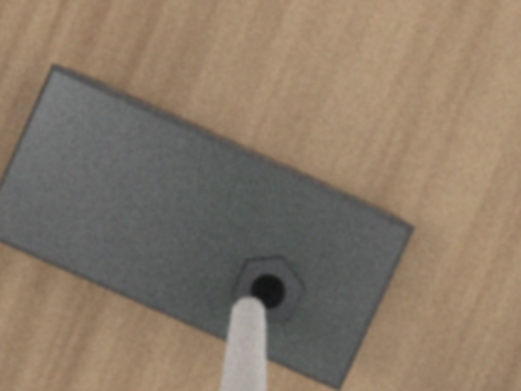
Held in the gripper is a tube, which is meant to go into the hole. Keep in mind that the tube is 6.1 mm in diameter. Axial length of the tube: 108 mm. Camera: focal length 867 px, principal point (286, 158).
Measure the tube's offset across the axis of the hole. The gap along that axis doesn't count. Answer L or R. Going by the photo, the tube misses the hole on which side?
L

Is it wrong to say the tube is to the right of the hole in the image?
Yes

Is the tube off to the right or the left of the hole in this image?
The left

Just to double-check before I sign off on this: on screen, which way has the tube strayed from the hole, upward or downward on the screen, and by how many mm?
Downward, 2.6 mm
